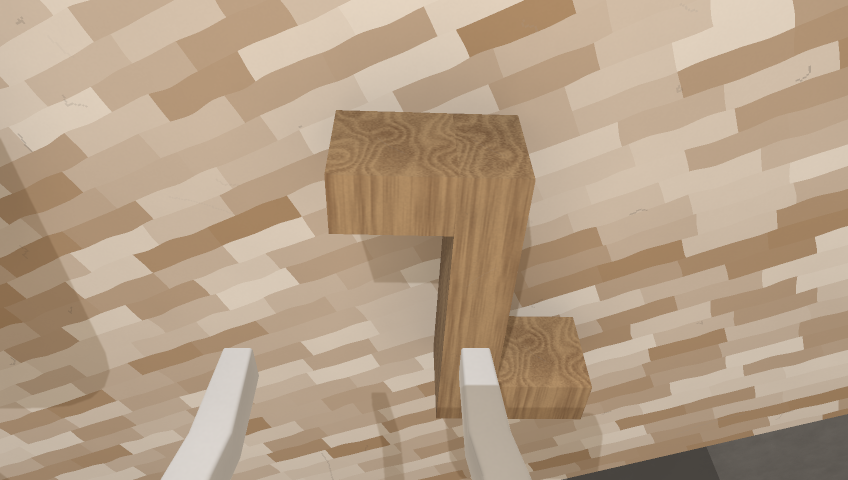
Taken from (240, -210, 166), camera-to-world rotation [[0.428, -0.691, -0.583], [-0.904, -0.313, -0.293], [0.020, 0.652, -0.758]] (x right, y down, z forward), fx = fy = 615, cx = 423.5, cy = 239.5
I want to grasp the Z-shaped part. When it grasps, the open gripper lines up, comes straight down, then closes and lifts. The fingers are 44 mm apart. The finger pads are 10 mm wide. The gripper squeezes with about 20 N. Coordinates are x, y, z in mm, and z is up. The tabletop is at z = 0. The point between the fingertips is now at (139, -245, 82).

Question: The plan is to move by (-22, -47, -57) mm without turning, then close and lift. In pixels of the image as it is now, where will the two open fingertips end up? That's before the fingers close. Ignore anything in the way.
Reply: (409, 299) and (542, 300)

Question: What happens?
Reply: It's held firmly, and lifts cleanly.
